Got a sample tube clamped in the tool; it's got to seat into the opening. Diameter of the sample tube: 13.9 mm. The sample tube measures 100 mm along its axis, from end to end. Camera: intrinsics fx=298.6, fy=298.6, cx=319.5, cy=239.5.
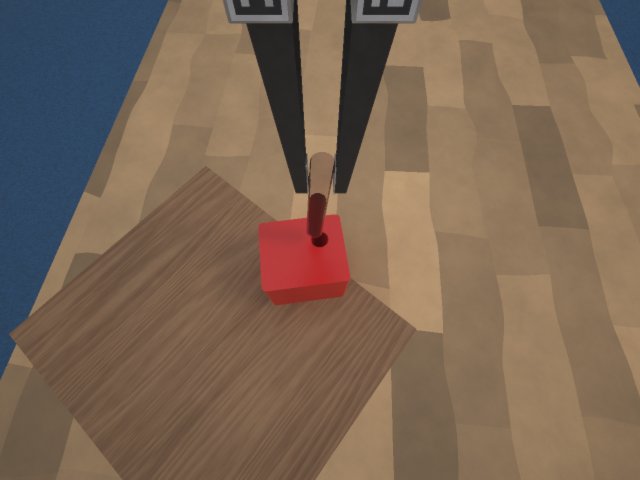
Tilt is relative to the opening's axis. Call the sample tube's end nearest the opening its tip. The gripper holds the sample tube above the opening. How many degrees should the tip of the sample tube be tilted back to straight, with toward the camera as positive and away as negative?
+3°
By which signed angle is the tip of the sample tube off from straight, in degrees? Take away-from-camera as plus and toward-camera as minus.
+3°
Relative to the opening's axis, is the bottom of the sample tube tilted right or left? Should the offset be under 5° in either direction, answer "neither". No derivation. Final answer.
neither
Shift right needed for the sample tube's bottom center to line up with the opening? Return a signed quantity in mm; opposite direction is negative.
4.4
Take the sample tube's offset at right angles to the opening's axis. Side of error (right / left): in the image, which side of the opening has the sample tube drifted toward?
Left
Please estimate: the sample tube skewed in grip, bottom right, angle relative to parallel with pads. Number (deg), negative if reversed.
-4
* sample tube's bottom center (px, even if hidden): x=314, y=230
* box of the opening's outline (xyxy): [311, 231, 328, 246]
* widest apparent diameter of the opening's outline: 17 px
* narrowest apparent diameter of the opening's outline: 16 px
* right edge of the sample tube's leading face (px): x=321, y=231
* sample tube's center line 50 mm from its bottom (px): x=317, y=204
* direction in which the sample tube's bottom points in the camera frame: [-0.06, 0.34, 0.94]
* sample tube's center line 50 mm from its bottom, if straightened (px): x=313, y=201
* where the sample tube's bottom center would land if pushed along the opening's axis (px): x=314, y=238
